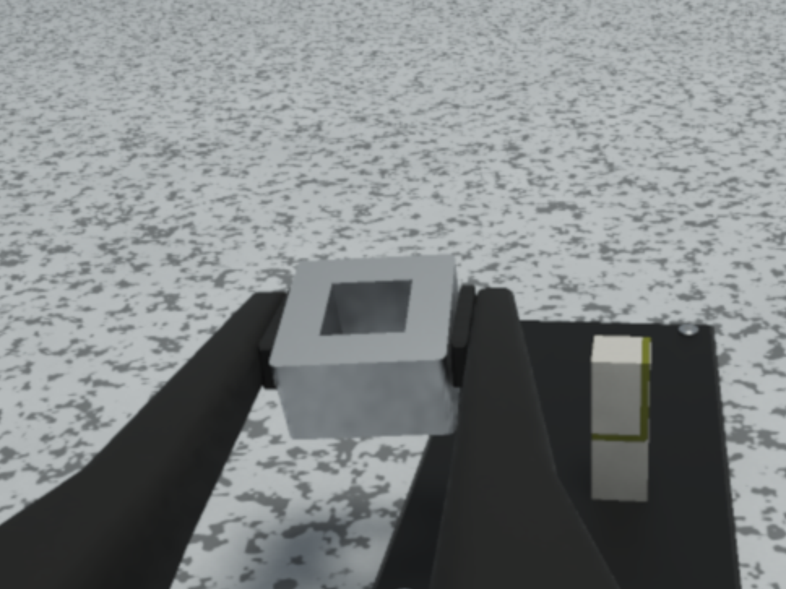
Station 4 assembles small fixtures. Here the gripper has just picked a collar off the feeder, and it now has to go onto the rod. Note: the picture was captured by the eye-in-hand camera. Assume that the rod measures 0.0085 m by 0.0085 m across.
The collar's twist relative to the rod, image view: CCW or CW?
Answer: CCW
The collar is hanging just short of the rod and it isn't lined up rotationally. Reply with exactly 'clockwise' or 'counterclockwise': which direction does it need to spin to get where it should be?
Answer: clockwise
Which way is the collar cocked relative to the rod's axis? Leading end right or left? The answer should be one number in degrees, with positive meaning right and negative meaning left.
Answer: 3
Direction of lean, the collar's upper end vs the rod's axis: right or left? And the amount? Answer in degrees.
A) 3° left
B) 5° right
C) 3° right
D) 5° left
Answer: A
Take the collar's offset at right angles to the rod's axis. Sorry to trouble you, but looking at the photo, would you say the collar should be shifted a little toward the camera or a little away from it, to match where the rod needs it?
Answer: away
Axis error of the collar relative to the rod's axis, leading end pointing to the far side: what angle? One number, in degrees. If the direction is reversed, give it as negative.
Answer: 14
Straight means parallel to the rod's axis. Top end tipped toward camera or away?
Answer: toward
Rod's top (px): (621, 349)
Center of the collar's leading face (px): (381, 381)
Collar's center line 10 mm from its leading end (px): (370, 324)
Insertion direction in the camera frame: [0.03, 0.92, 0.39]
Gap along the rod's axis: 3 mm
